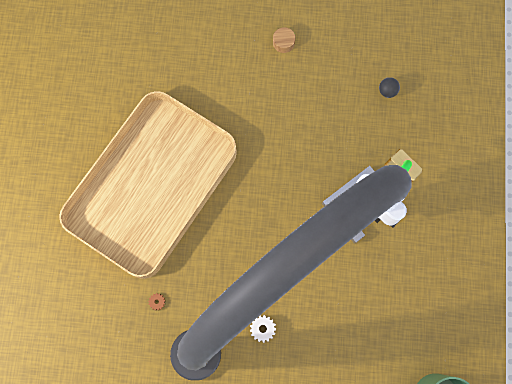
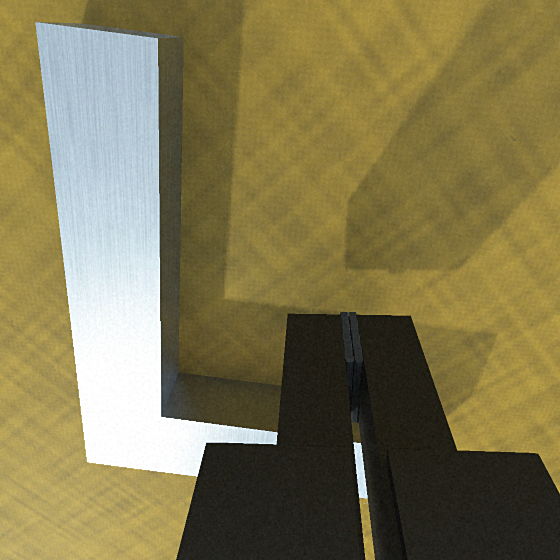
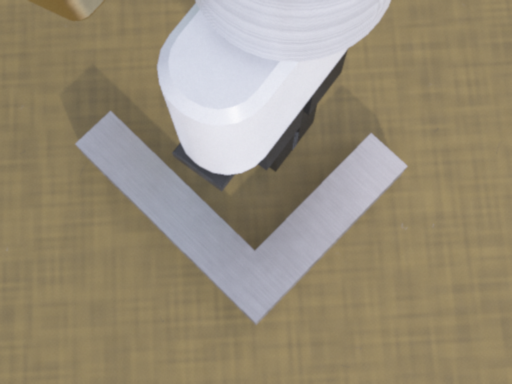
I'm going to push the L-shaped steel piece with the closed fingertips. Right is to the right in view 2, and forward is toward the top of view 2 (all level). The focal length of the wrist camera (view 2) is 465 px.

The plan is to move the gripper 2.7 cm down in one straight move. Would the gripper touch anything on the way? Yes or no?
Yes

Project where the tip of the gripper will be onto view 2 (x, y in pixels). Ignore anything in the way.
(340, 289)

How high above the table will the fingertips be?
-1.2 cm

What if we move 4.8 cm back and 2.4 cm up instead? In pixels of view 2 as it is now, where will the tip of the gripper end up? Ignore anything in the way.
(340, 550)

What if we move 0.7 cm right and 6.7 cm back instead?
(354, 514)

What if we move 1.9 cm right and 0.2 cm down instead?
(420, 339)

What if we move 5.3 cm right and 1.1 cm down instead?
(543, 323)
